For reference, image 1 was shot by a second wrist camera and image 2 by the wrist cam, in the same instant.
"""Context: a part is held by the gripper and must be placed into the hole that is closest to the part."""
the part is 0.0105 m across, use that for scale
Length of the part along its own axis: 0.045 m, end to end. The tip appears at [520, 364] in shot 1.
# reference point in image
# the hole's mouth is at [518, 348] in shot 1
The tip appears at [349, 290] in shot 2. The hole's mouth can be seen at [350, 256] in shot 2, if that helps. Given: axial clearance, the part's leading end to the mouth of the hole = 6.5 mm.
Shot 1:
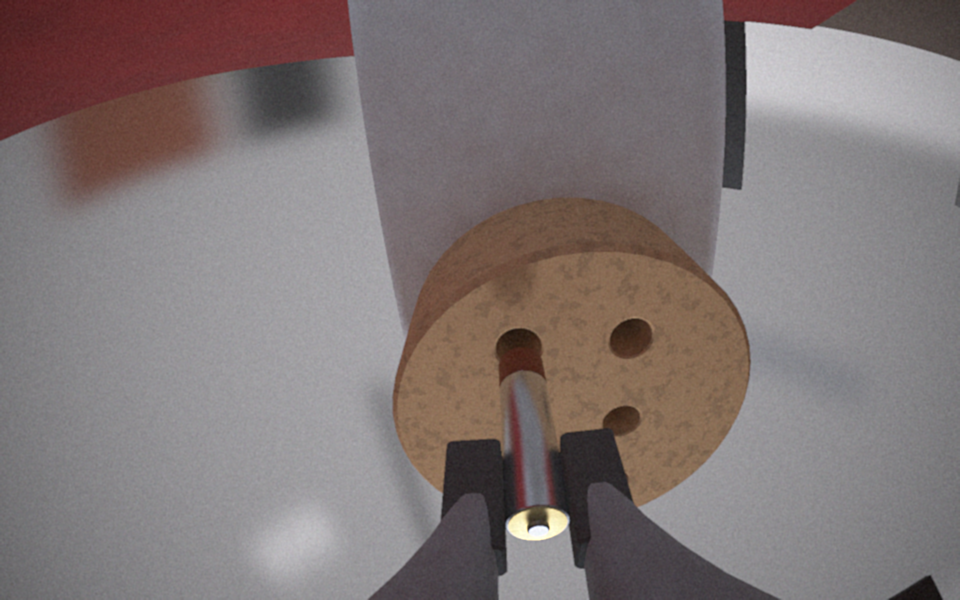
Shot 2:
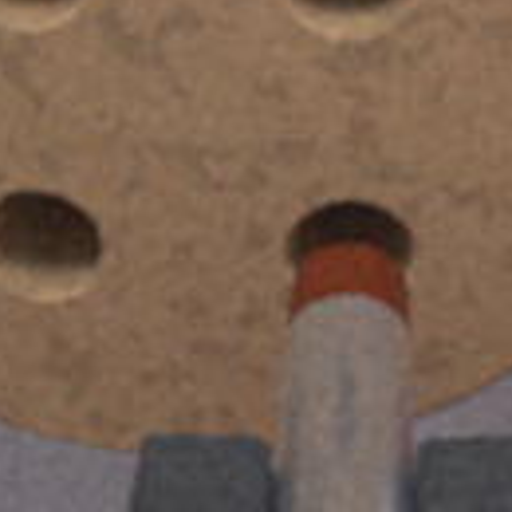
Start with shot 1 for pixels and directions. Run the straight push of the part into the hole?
Yes. It's lined up and straight, so slide it straight in.
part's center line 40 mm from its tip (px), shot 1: [536, 505]
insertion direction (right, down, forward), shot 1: [0.00, -0.48, 0.88]
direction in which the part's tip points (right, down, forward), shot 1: [0.00, -0.48, 0.88]
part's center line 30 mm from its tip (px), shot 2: [344, 491]
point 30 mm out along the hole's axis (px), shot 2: [346, 443]
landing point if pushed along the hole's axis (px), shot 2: [350, 254]
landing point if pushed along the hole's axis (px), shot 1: [518, 349]
